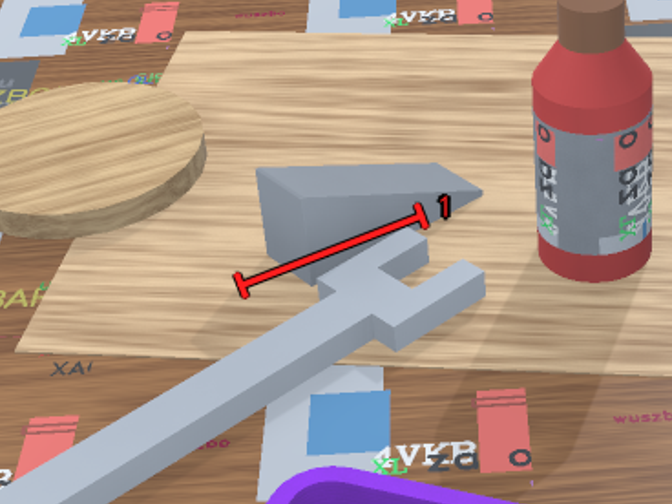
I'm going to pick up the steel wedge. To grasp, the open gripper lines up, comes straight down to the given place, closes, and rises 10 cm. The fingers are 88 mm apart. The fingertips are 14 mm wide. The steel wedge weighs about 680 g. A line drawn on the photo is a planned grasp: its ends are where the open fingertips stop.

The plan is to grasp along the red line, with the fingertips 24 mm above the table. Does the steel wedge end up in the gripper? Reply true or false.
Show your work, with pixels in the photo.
Open fingertips: (241, 285) and (421, 215)
Way in: clear.
Between the pads: nothing. They close 4 mm to the side of it.
Answer: false
